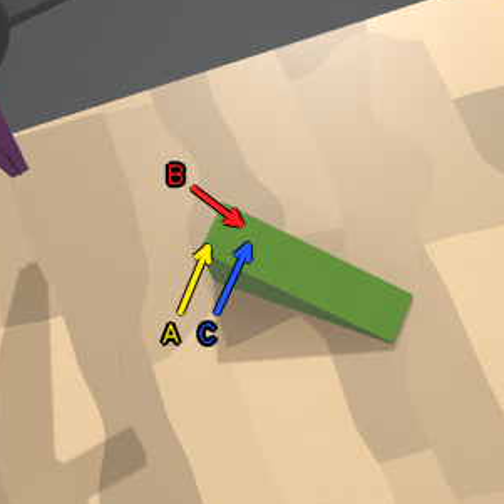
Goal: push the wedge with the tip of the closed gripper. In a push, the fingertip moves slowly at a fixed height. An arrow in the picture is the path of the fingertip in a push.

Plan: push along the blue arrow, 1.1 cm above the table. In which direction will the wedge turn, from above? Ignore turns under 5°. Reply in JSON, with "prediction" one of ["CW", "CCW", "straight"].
{"prediction": "CW"}
